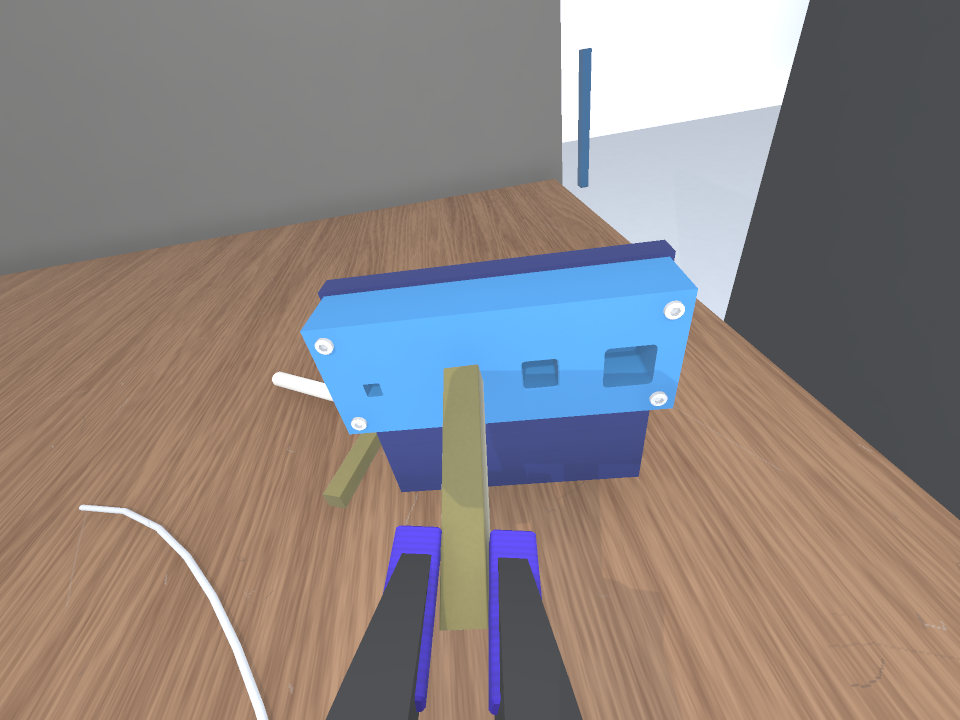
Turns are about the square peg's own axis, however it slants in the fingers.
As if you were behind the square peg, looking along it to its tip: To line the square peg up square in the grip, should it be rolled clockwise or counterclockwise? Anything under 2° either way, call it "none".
Clockwise
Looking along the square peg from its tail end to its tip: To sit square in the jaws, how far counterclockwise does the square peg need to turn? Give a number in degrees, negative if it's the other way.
-11.6
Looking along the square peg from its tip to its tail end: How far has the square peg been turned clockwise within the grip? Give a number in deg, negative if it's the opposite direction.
11.6
